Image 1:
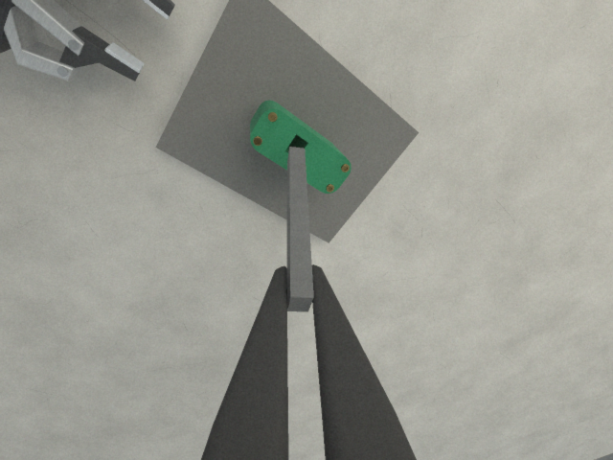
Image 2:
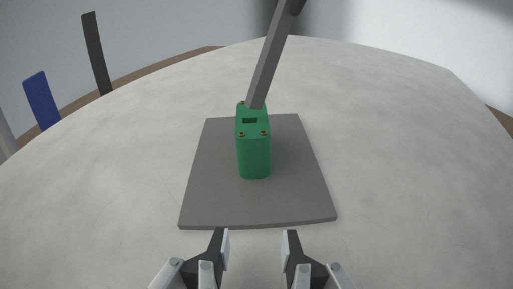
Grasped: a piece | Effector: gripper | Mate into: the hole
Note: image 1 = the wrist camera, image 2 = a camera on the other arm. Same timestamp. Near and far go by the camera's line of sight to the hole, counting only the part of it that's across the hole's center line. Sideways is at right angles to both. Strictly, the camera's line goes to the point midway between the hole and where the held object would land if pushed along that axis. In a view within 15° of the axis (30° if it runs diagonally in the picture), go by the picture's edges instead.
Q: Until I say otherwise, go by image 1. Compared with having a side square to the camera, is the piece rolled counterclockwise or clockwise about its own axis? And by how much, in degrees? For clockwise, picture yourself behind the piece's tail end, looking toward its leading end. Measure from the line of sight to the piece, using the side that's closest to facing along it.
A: 9 degrees clockwise
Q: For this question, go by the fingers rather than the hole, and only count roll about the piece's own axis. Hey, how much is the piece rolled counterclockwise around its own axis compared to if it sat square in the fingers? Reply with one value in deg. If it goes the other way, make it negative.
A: -10
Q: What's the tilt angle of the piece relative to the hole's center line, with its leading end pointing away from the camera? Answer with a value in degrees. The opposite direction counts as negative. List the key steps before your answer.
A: Leading end at (295,155)
50 mm back along its center line: (297,220)
If it were straight, that would be at (310,188)
The difference has a component of 25.8 px farther from the camera
At about 2.01 px/mm, that's 25.8 / 2.01 = 12.8 mm
Its tail end leans asin(12.8 / 50) = 15° that way, so its leading end points closer to the camera
Final answer: -15
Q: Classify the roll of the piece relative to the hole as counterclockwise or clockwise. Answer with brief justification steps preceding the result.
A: Across its leading end, its midline runs from (288,155) to (303,156)
Matched to the hole, that would run from (289,152) to (301,159)
So it's rolled about 28° counterclockwise
Final answer: Counterclockwise
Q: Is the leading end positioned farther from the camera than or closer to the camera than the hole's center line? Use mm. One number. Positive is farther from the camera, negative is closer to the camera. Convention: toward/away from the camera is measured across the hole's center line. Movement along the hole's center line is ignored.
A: 0.7
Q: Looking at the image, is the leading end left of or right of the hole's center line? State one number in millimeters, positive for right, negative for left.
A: -2.8
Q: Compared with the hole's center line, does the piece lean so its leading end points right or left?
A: Right
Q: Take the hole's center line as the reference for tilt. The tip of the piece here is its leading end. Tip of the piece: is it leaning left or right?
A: Right.
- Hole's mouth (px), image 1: (296,147)
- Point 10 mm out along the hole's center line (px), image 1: (299,151)
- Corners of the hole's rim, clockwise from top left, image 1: (296,134), (308,142), (297,159), (285,151)
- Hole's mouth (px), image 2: (250,120)
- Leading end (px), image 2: (252,107)
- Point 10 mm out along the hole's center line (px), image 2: (249,109)
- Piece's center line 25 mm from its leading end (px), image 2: (262,77)
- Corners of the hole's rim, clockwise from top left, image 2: (242,118), (257,117), (257,122), (242,123)
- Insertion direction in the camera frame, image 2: [0.04, 0.81, 0.59]
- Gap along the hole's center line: 11.9 mm
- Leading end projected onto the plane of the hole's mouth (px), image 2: (253,120)
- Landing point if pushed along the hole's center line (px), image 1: (293,150)
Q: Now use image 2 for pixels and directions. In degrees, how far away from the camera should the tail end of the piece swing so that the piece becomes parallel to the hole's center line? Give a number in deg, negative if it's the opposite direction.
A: -6
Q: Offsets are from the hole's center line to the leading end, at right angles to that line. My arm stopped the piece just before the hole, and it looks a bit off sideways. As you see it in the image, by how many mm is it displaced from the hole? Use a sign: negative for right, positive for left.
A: -2.8 mm
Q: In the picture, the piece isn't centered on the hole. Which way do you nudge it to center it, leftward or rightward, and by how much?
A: Leftward, 2.8 mm
